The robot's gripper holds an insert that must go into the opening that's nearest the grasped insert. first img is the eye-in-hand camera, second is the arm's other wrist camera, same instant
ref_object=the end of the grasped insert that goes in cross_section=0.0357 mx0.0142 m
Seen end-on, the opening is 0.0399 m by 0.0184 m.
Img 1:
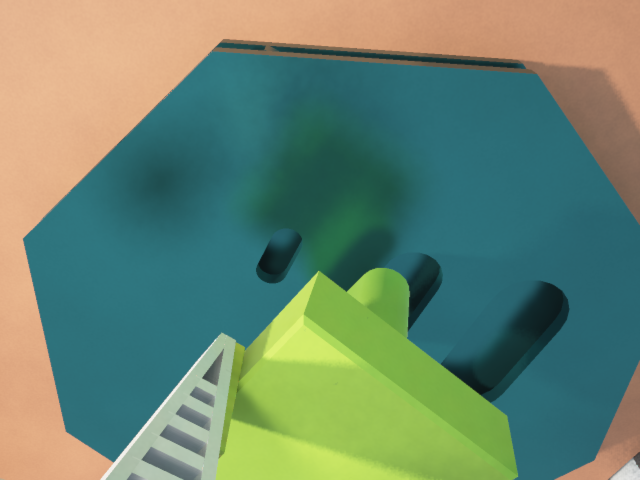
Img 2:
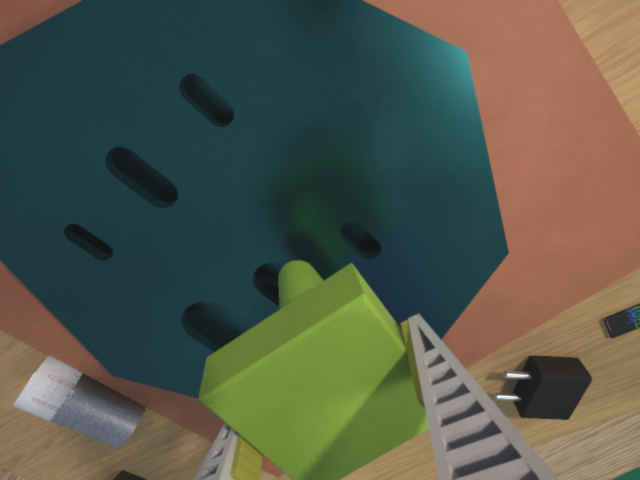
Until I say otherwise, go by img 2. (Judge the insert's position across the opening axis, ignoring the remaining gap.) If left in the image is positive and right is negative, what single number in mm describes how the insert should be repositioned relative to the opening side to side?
+8.0 mm

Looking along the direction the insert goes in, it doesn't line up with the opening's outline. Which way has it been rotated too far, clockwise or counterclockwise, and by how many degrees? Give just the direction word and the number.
clockwise 11

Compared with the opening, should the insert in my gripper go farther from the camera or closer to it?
It should go farther from the camera.

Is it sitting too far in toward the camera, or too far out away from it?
Too far in toward the camera

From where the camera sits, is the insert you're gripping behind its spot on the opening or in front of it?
In front

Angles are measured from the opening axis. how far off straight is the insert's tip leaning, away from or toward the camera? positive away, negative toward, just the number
+8°

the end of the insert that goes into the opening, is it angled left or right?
left
